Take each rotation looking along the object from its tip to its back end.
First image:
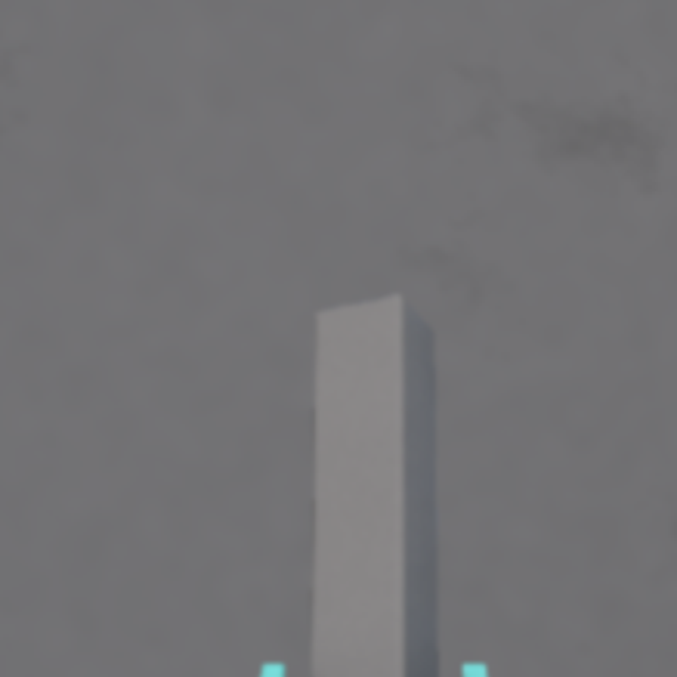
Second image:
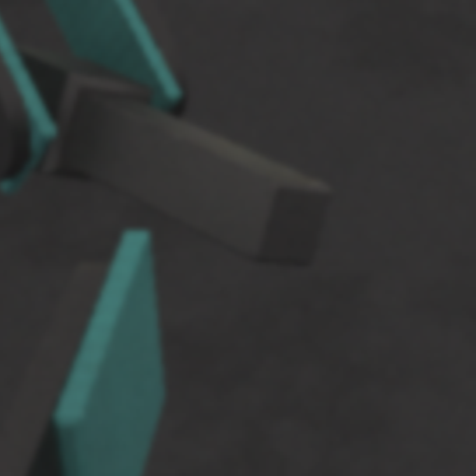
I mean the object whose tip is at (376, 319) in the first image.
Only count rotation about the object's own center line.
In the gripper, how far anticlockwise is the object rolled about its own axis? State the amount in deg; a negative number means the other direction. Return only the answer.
-23
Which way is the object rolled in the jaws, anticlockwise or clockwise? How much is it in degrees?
23° clockwise
